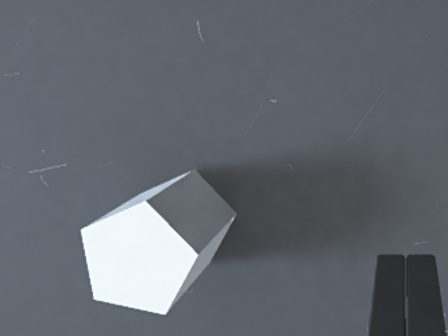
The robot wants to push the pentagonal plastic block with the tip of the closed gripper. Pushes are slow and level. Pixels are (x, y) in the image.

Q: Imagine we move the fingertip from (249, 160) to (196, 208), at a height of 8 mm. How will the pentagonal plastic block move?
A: It slides along with almost no turn.
